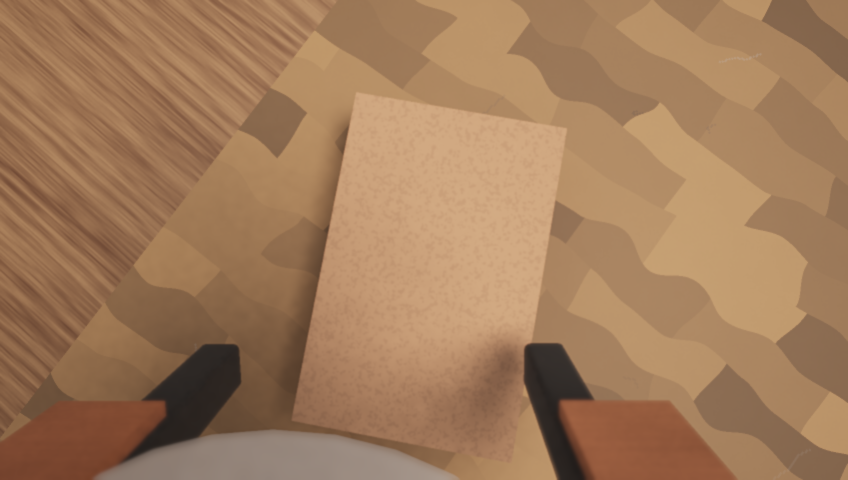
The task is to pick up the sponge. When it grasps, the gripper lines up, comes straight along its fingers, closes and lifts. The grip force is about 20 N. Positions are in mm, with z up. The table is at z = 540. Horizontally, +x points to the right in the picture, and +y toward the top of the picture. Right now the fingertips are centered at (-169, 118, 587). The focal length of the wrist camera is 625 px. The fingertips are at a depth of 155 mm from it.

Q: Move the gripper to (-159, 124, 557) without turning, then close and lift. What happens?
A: It's held firmly, and lifts cleanly.
